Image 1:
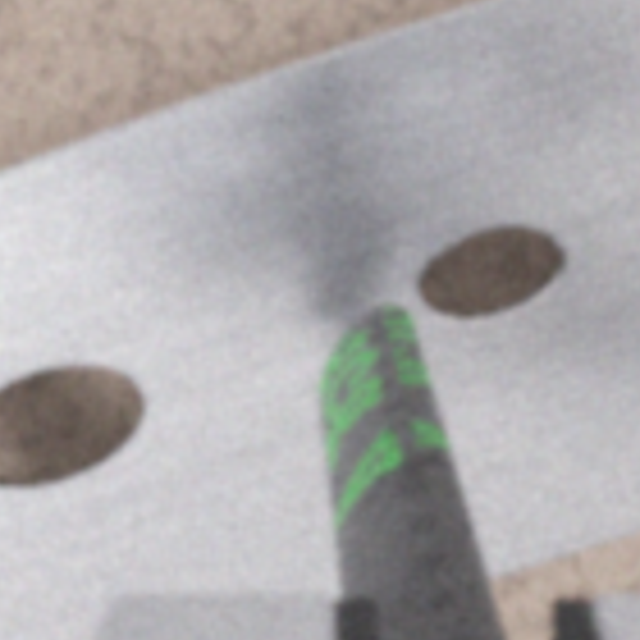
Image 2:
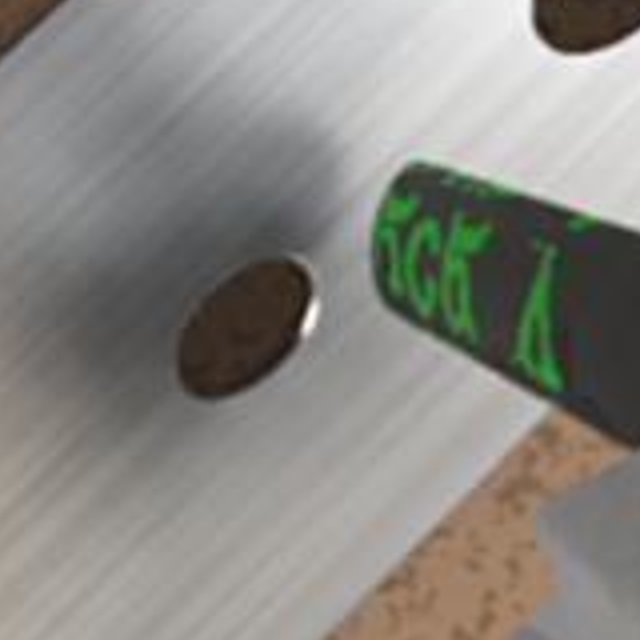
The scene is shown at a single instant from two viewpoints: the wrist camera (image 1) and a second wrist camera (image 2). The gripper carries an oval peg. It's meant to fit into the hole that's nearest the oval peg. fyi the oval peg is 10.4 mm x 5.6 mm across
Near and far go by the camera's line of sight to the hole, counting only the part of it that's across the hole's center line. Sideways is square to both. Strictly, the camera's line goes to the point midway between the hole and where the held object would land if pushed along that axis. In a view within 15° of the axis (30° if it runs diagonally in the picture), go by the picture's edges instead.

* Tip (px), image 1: [366, 364]
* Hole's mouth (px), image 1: [490, 274]
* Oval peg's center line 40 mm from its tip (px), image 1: [410, 586]
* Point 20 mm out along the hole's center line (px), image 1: [525, 347]
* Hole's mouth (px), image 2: [246, 327]
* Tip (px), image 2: [412, 238]
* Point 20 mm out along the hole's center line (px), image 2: [324, 387]
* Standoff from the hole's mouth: 11.9 mm
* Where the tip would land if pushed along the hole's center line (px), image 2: [359, 215]
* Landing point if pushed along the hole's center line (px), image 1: [357, 319]
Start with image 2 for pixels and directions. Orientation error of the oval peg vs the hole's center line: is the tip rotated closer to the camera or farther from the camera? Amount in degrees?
0 degrees
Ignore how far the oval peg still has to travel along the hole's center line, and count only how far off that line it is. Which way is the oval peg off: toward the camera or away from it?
Away from the camera, 3.0 mm.
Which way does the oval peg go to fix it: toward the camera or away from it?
Toward the camera, 3.0 mm.
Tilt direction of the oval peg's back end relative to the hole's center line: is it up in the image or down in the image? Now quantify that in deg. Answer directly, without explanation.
0 degrees
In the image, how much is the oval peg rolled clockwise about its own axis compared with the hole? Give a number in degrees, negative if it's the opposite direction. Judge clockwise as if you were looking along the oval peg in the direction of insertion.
-40
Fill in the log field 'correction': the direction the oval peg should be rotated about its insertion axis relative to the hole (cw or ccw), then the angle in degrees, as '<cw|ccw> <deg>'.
cw 40
